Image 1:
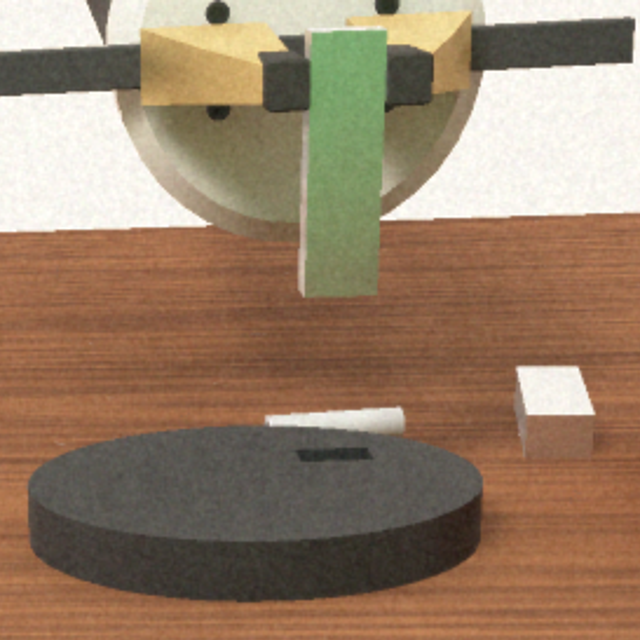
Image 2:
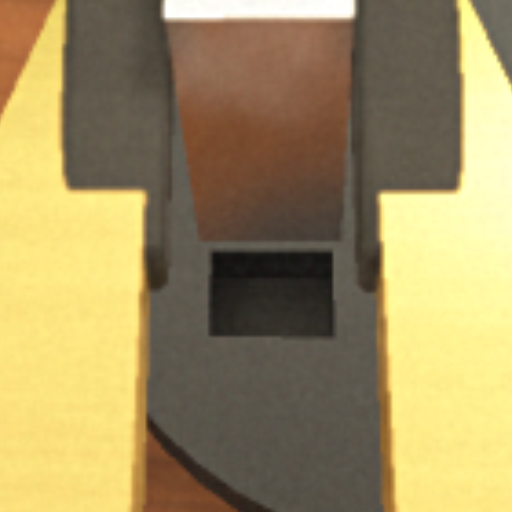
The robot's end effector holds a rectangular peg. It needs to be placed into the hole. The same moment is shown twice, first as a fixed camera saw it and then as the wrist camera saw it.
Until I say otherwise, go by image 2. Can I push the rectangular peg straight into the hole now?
Yes. It's lined up and straight, so push it straight in.
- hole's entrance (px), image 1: (334, 454)
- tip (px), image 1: (337, 292)
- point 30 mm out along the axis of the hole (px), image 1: (337, 293)
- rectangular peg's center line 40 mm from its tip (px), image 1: (344, 63)
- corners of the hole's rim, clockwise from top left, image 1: (295, 449), (366, 447), (374, 459), (301, 462)
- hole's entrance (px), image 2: (271, 293)
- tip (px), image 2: (270, 194)
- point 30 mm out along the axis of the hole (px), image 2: (269, 193)
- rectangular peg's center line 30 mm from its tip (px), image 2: (263, 55)
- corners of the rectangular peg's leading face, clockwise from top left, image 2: (201, 148), (338, 148), (341, 241), (199, 241)
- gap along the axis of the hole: 30.3 mm
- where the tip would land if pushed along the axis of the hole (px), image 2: (271, 295)
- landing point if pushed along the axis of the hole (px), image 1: (333, 454)
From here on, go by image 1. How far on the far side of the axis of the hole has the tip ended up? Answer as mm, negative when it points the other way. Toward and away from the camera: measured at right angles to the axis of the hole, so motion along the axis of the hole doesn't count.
0.2
